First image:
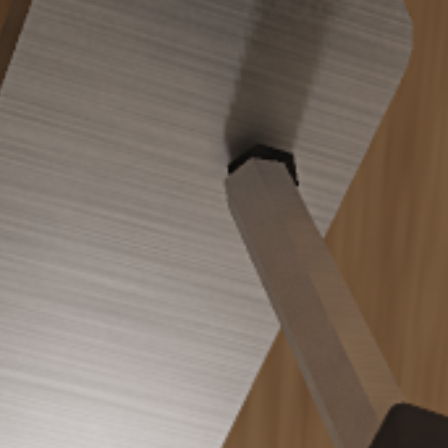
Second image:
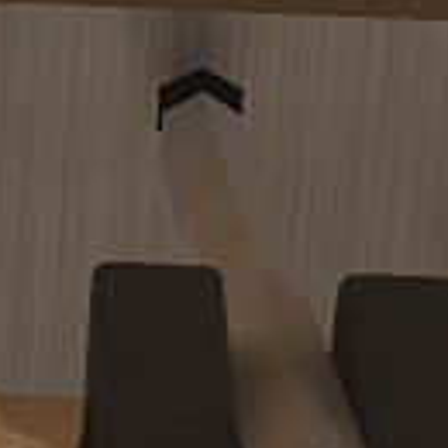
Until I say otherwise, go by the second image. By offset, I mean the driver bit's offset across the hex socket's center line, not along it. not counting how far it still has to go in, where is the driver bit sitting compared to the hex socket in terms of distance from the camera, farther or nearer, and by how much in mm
farther, 1.3 mm
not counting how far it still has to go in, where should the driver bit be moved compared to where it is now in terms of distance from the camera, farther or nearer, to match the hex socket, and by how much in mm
nearer, 1.3 mm
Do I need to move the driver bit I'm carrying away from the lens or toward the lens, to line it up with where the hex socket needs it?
I need to move it toward the lens.
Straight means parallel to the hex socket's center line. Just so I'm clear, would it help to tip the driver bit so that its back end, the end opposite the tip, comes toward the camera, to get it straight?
No
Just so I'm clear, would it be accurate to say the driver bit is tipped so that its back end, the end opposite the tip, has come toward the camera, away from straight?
Yes
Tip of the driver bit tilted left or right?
Left
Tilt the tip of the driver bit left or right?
Right
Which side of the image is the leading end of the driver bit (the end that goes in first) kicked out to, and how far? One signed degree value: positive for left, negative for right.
3°
